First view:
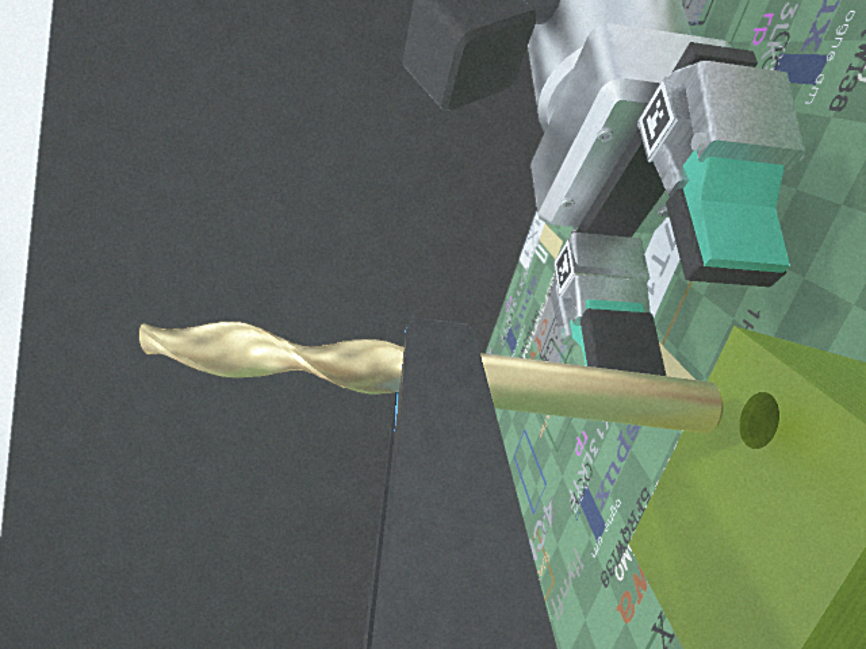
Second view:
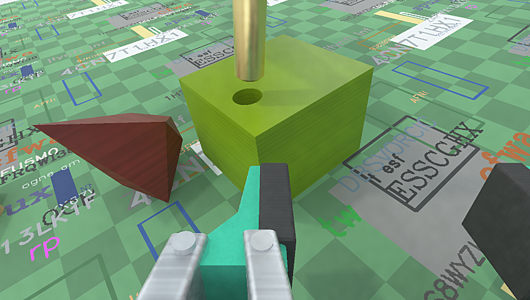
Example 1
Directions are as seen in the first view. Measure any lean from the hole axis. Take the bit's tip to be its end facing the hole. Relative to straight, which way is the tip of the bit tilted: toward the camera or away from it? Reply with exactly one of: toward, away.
toward
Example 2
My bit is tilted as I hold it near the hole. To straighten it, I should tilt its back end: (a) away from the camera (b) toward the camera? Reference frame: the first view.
b
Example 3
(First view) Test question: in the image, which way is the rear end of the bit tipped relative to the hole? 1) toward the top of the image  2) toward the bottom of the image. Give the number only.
2
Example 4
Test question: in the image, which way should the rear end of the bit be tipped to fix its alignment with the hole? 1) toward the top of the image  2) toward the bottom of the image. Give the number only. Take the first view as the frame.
1
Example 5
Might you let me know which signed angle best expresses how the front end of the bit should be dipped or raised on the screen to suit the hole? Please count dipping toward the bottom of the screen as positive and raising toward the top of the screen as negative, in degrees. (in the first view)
+7°
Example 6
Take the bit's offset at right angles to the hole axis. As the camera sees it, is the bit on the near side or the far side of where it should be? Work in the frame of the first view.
the far side
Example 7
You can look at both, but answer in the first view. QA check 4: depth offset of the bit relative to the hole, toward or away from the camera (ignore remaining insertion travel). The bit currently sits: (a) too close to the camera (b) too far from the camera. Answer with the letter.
b
